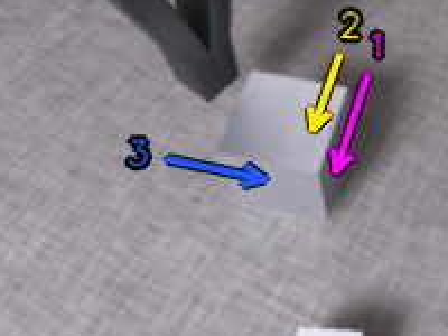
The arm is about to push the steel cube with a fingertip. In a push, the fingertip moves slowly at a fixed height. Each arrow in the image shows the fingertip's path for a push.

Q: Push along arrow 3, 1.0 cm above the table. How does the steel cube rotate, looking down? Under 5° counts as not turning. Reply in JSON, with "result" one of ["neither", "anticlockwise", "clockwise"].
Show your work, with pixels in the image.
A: The push goes from [168, 159] to [263, 179].
In the image, it goes mostly right.
The center of mass is at [290, 147]. Projected to the push's height, it's at [293, 160].
The push's line passes below the center of mass.
Pushing right, below the center of mass, turns it counterclockwise.
Answer: {"result": "anticlockwise"}
